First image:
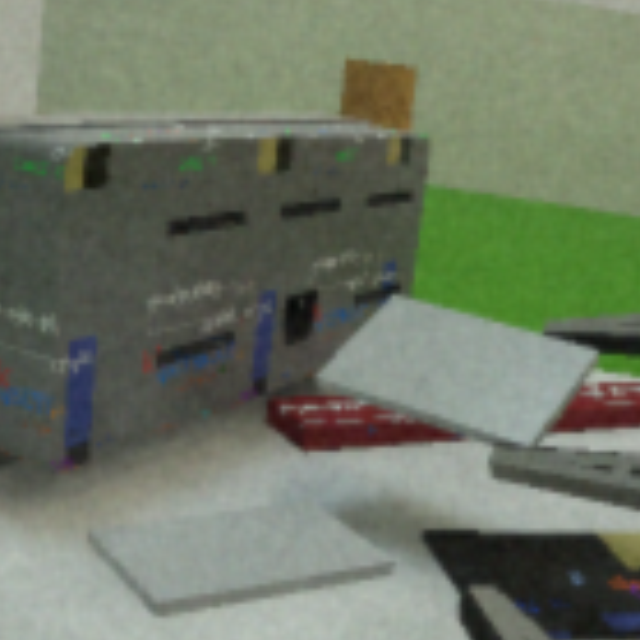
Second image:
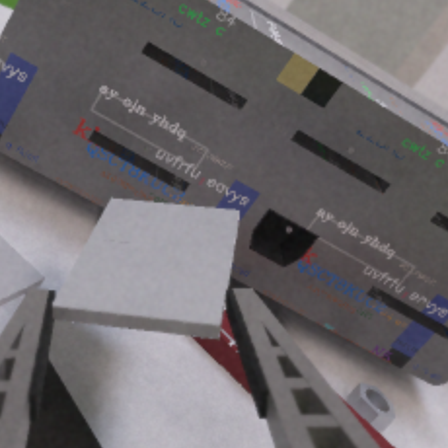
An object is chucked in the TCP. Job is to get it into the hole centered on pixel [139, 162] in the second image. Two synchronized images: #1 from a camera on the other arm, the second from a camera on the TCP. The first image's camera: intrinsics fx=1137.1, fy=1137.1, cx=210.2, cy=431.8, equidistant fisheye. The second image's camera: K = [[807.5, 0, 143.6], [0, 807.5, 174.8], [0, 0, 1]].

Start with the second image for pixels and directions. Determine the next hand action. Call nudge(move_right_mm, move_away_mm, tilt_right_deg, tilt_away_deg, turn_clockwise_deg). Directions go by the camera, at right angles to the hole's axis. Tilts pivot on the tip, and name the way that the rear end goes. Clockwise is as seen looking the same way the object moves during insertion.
nudge(-11.4, 6.2, 7, 4, 29)
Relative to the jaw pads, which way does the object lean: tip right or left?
Right
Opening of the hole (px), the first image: (196, 348)
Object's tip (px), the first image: (356, 339)
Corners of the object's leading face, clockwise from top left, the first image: (393, 294), (395, 305), (317, 387), (314, 376)
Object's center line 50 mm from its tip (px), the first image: (541, 395)
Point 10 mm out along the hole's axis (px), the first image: (229, 357)
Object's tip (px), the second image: (174, 209)
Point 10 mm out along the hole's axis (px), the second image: (137, 175)
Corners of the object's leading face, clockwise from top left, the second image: (111, 197), (239, 210), (239, 221), (111, 209)
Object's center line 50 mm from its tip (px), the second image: (139, 306)
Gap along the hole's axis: 40 mm
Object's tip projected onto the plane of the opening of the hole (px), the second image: (178, 147)
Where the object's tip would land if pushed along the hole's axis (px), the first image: (217, 304)
